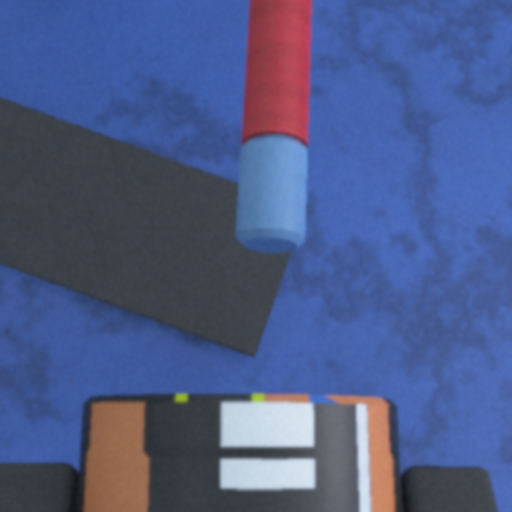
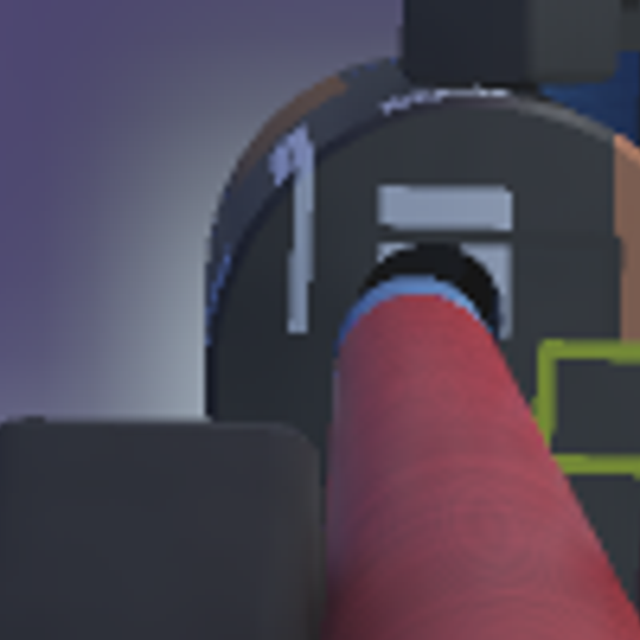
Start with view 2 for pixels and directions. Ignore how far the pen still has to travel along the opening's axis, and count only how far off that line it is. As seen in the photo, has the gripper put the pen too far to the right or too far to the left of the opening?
It has put it too far to the left.
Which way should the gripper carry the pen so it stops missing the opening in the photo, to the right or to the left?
It should carry it to the right.
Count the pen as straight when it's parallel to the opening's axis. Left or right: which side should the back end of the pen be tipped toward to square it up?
Right
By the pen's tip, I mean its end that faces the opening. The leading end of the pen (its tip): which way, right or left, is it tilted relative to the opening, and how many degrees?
Right, 2.7°
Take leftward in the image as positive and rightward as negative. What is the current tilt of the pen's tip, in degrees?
-2.7°
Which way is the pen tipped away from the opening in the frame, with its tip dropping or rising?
dropping
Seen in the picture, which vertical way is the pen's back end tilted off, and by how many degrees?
Up, 3.0°
